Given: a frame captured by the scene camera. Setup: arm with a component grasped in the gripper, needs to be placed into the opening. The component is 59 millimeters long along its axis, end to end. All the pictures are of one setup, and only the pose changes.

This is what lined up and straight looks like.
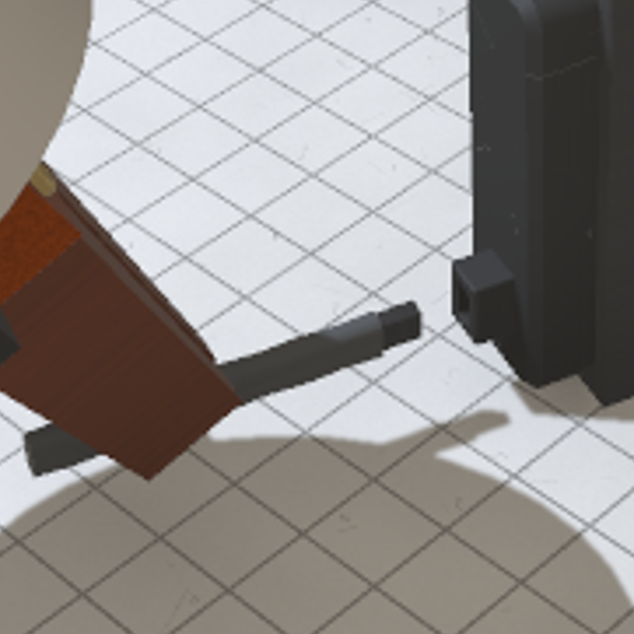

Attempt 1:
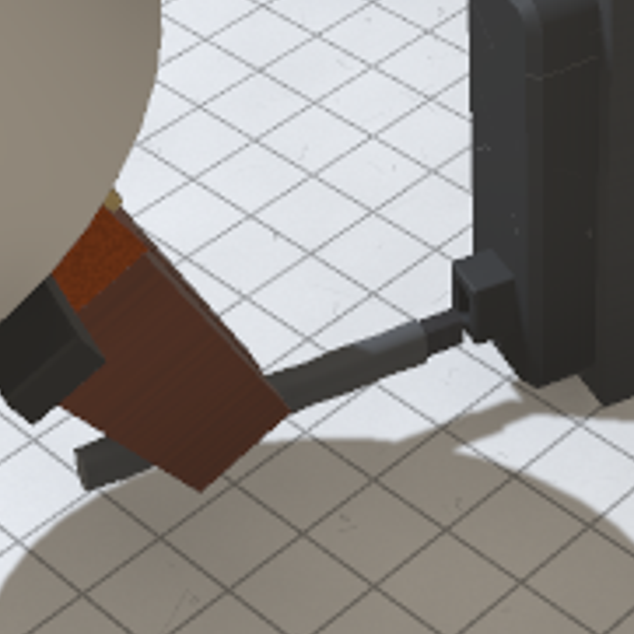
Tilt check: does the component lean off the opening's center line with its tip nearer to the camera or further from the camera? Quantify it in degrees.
2 degrees further
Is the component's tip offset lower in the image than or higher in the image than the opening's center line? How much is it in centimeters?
0.29 cm lower
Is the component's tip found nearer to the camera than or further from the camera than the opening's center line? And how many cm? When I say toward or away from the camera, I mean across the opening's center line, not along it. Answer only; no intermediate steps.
0.15 cm further
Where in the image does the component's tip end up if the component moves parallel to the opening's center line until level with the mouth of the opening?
(466, 324)
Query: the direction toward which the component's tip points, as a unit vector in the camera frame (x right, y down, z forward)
[0.89, -0.30, 0.34]
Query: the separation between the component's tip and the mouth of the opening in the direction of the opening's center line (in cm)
0.12
